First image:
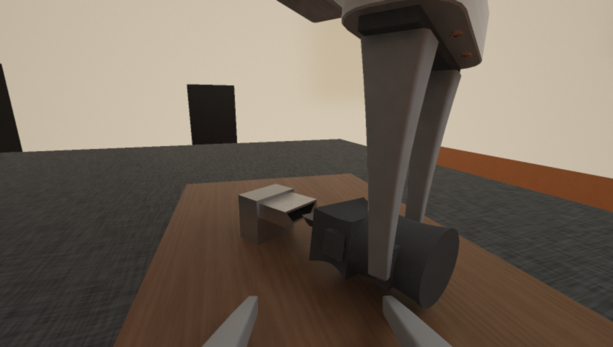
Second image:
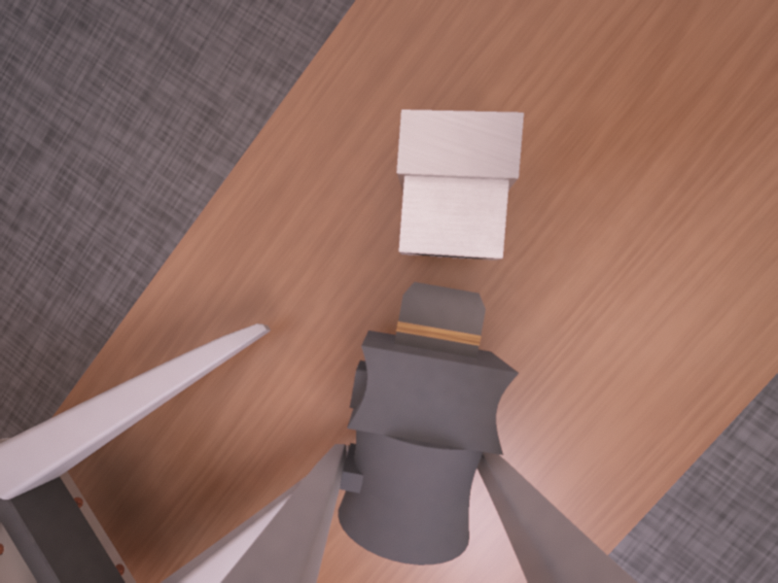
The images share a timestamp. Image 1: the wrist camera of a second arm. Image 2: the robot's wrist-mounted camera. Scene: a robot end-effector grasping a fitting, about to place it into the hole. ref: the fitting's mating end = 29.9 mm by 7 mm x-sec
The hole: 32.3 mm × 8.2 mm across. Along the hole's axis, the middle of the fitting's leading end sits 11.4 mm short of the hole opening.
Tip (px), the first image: (313, 216)
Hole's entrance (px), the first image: (301, 212)
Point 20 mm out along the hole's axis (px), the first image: (323, 219)
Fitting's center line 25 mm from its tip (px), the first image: (341, 227)
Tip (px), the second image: (445, 287)
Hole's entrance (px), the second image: (449, 256)
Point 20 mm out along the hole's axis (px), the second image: (444, 310)
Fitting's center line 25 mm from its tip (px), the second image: (433, 354)
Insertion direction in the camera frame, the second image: [0.07, -1.00, -0.02]
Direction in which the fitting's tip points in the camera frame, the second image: [0.17, -0.98, -0.04]
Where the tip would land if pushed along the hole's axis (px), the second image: (448, 256)
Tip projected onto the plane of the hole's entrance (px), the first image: (301, 212)
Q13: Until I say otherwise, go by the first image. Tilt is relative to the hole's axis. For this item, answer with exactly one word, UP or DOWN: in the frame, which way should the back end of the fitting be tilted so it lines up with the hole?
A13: UP
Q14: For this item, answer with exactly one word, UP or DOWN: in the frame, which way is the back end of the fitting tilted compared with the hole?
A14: DOWN
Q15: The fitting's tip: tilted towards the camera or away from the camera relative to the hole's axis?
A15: Away
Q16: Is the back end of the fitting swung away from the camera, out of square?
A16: No
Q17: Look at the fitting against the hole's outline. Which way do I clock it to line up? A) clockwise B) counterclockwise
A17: B
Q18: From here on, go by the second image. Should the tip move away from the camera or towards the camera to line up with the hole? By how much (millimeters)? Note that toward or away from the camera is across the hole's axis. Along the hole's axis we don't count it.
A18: 0.4 mm away
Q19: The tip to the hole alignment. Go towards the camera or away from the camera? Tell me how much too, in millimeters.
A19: 0.4 mm away
